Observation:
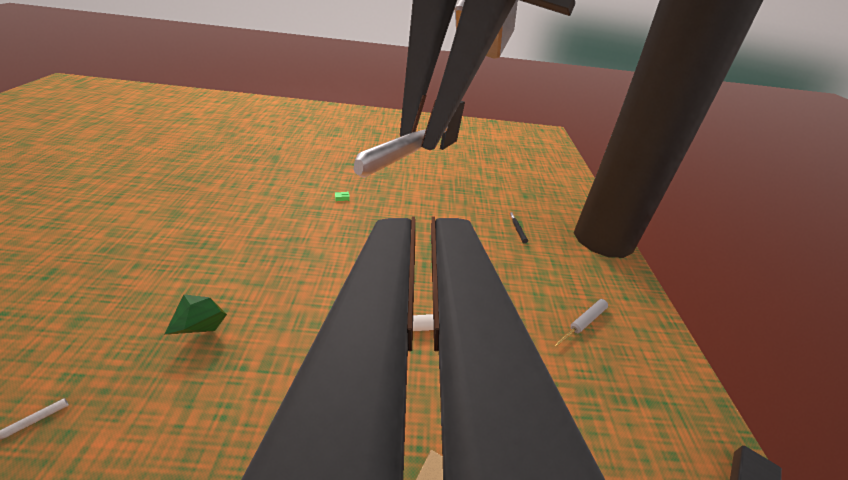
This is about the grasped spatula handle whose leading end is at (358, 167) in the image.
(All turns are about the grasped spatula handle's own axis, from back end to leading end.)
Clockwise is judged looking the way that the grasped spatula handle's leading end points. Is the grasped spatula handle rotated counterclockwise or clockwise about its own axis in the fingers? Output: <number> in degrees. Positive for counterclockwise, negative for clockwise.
-8
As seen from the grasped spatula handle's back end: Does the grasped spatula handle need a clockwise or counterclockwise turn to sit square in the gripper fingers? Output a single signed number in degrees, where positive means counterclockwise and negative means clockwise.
8
